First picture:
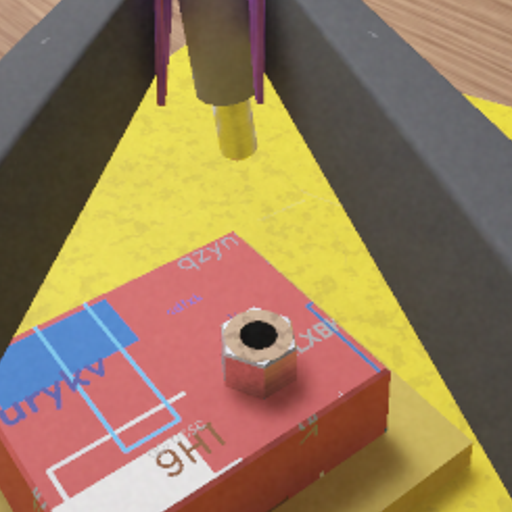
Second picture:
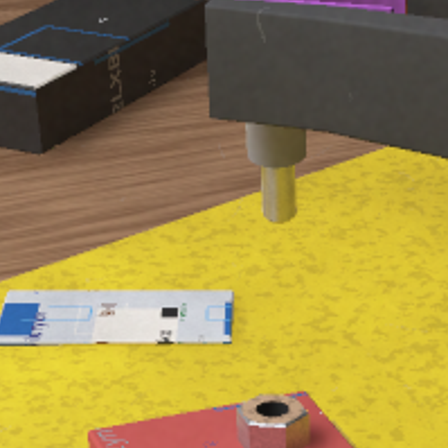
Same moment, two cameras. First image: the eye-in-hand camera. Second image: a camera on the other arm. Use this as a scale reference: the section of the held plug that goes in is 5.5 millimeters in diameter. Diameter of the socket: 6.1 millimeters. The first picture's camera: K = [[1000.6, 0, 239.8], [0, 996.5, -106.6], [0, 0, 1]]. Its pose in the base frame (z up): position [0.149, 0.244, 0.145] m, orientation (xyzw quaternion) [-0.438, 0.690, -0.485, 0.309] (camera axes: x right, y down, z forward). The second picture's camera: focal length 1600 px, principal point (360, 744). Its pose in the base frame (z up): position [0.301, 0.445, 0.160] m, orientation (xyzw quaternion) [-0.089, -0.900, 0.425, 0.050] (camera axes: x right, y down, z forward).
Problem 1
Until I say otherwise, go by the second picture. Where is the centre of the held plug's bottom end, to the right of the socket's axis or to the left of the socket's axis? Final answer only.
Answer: right
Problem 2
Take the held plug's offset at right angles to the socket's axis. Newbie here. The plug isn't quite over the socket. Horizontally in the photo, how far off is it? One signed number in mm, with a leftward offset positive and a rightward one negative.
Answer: -2.0 mm
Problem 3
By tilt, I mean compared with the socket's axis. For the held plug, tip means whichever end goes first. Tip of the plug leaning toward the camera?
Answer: No
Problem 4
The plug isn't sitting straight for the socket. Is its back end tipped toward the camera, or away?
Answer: Toward
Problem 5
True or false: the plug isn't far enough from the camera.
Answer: True
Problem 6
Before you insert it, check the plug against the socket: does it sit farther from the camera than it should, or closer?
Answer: Closer
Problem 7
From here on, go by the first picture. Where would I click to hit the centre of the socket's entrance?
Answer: (258, 335)
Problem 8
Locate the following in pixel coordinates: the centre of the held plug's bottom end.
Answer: (239, 152)
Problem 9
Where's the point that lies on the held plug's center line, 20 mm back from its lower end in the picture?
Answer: (218, 31)
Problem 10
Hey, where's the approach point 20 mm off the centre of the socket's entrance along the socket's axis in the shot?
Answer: (259, 231)
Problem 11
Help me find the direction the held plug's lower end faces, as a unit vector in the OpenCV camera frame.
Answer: [0.15, 0.93, 0.35]
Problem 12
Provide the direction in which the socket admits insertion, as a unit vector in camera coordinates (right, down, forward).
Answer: [0.00, 0.94, 0.34]
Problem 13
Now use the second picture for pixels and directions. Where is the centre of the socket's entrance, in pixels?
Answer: (272, 409)
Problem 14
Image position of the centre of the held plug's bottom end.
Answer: (280, 217)
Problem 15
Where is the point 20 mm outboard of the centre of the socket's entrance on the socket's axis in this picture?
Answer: (270, 302)
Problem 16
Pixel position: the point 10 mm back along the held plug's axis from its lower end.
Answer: (277, 159)
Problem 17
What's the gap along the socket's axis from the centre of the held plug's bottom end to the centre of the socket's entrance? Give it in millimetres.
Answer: 36.1 mm
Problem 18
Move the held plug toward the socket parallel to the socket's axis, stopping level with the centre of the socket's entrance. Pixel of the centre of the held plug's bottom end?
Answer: (283, 418)
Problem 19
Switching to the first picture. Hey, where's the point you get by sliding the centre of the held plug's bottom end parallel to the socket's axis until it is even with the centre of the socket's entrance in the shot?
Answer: (240, 349)
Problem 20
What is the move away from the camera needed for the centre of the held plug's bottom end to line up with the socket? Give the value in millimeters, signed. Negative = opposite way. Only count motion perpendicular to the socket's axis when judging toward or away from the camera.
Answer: +2.9
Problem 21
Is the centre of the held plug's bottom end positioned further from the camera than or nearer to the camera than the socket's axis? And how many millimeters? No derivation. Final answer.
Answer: nearer, 2.9 mm
